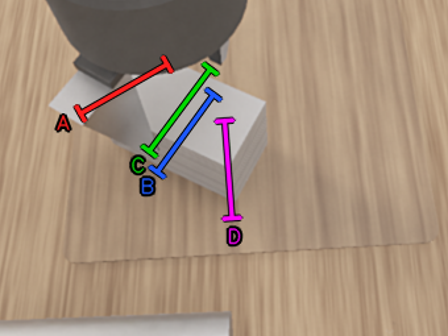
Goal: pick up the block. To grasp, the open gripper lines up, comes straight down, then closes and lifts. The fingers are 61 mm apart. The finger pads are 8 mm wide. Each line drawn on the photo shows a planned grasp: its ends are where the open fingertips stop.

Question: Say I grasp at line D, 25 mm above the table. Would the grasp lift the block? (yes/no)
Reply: no
